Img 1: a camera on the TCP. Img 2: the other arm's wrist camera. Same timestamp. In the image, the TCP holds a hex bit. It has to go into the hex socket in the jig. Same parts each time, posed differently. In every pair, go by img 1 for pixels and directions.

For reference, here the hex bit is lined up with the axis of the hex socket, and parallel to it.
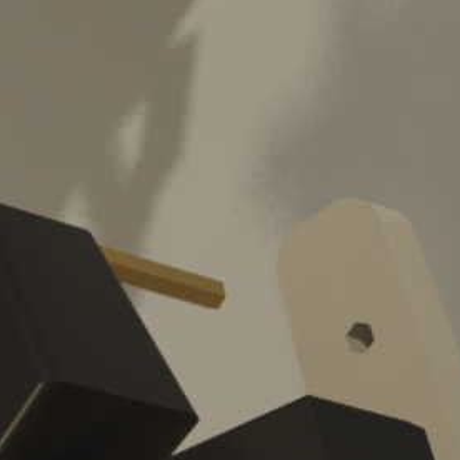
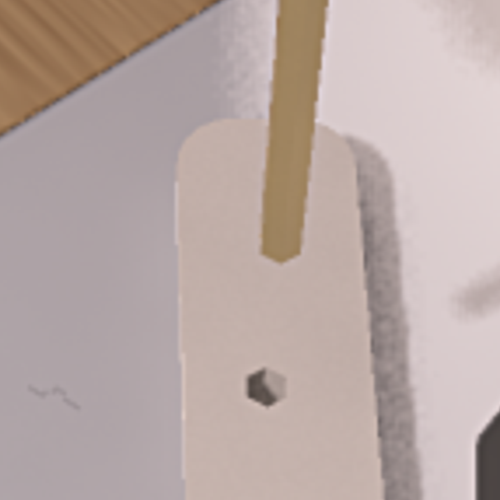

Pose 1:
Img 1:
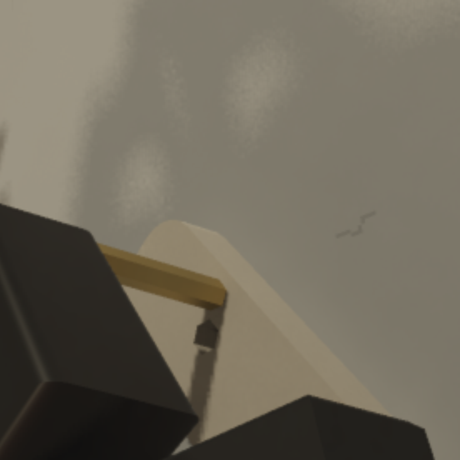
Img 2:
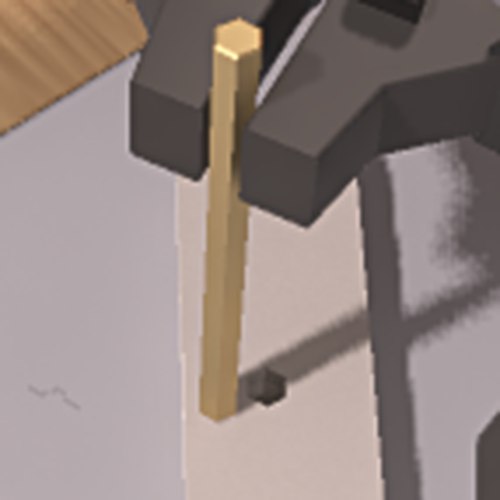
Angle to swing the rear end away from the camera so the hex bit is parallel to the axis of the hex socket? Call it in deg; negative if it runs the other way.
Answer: 0
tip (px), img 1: (216, 295)

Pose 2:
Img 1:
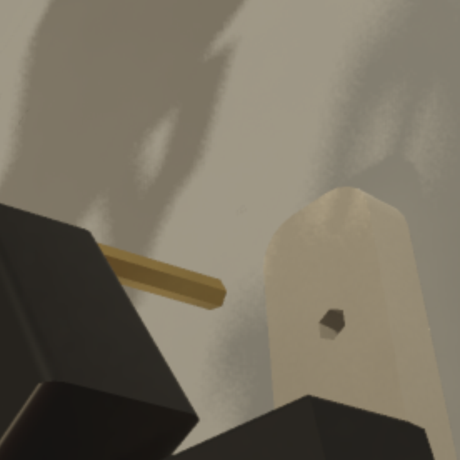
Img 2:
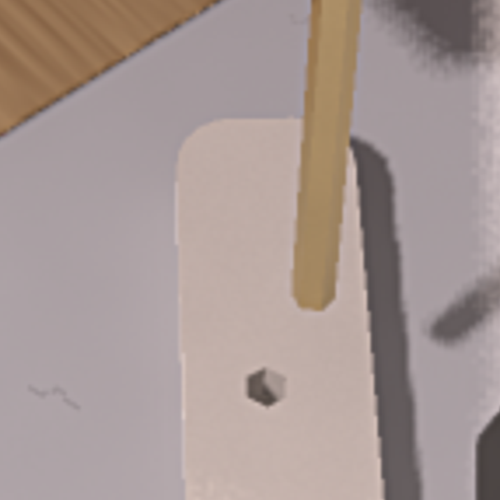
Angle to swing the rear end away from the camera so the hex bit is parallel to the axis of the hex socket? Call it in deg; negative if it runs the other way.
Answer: 7
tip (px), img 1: (216, 295)

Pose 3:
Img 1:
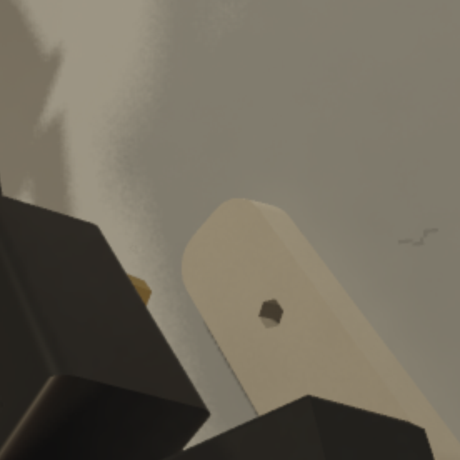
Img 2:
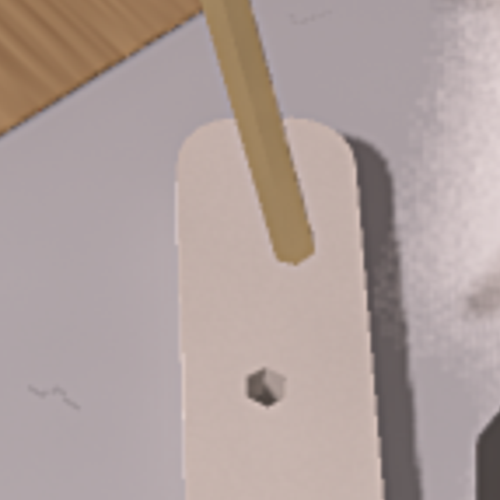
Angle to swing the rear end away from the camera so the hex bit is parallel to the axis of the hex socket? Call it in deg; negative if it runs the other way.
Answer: 13
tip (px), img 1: (140, 294)

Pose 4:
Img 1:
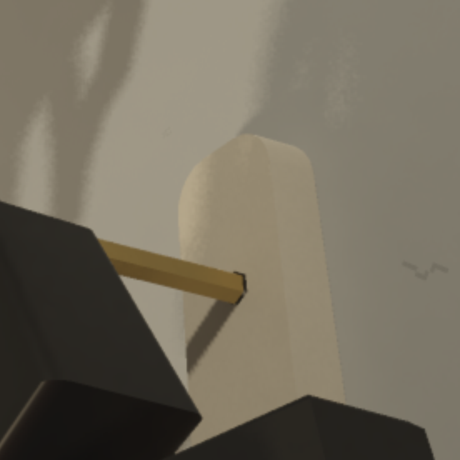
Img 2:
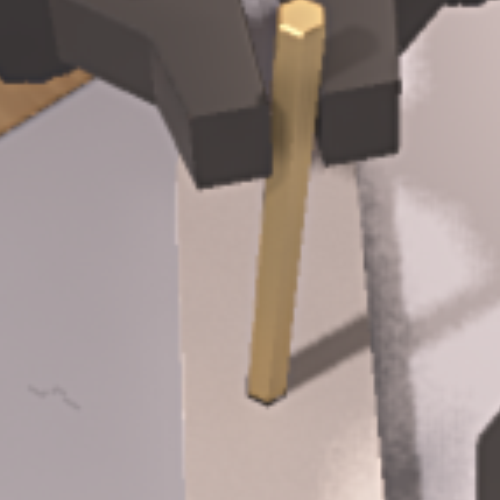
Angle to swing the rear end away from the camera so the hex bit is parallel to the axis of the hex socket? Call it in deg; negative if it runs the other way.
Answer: 0
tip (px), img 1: (234, 288)

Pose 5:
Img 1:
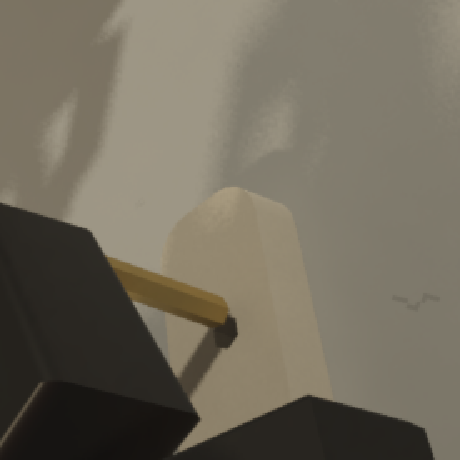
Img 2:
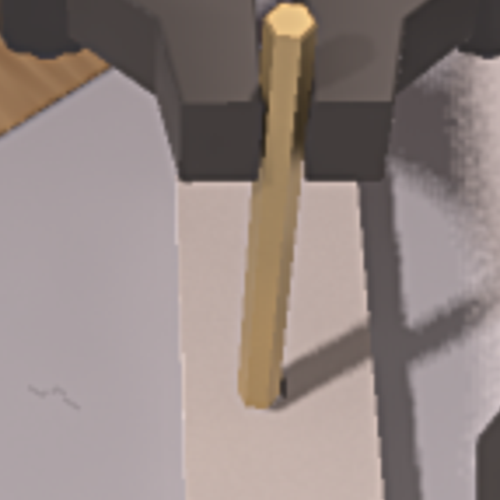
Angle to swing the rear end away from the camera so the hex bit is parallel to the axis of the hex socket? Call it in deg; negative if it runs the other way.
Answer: 0
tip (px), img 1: (219, 313)
